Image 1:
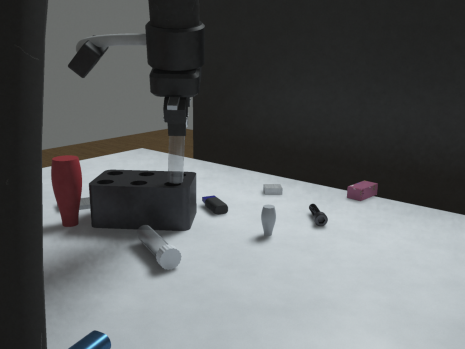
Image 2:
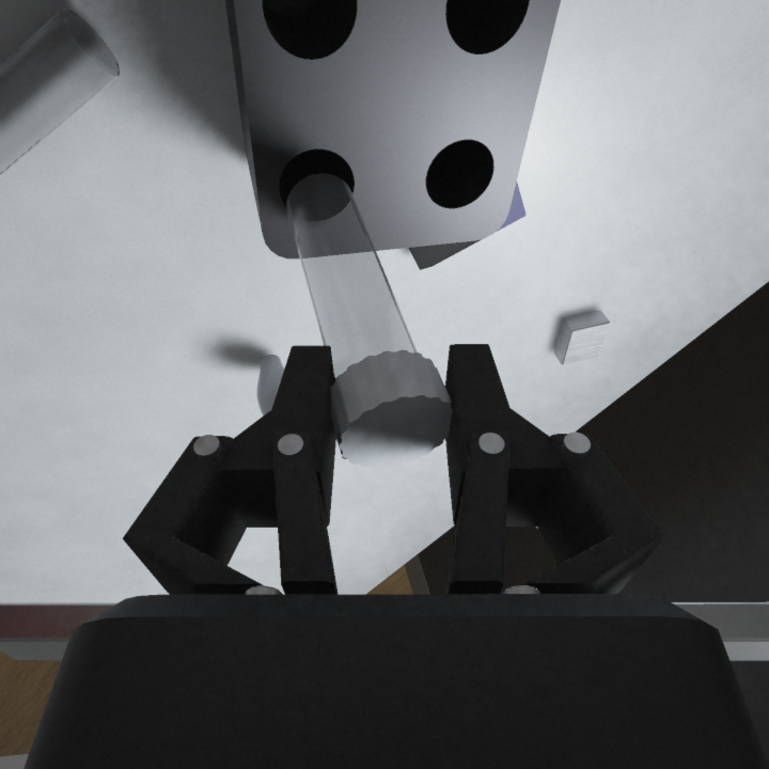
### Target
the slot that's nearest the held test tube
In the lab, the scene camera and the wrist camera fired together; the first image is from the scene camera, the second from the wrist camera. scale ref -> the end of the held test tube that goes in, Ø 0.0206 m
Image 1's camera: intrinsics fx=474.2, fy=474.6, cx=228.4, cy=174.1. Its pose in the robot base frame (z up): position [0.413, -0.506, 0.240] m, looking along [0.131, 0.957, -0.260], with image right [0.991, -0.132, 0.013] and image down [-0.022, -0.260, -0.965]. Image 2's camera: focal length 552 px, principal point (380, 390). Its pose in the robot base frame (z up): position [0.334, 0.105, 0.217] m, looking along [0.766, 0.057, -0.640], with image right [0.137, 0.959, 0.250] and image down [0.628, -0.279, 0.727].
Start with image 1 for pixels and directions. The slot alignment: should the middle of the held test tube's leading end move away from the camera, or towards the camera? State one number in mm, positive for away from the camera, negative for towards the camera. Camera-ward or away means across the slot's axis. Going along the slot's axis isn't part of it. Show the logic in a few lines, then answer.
Image 1: tip at (175, 181), slot at (172, 183)
Image 2: tip at (319, 203), slot at (317, 186)
Let g be the gap along the axis, d the offset away from image 1's camera, and s the offset to the right in image 1
s ≈ 3.8 mm
In image 1 it looks 2.6 mm out along the axis: 0.96 g + 0.28 d = 2.6
In image 2 it looks -1.0 mm across the axis (right is positive): 0.99 d - 0.11 s = -1.0
Solving: g = 2.9 mm, d = -0.6 mm
Final answer: 0.6
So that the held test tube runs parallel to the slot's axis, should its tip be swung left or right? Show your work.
Tip at (175, 181)
50 mm back along its center line: (176, 145)
If it were straight, that would be at (174, 145)
The difference has a component of 2.0 px right
At about 0.76 px/mm, that's 2.0 / 0.76 = 2.6 mm
Its tail end leans asin(2.6 / 50) = 3° that way, so its tip points left
Final answer: Right
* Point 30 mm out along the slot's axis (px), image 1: (172, 162)
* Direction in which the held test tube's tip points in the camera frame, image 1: [-0.06, 0.97, 0.25]
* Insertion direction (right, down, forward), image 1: [-0.01, 0.97, 0.26]
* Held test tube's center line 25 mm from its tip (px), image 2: (336, 253)
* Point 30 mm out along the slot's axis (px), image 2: (336, 241)
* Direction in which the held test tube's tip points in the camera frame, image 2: [-0.26, -0.76, 0.60]
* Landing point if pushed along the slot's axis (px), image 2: (318, 198)
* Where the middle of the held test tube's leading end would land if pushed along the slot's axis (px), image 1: (175, 184)
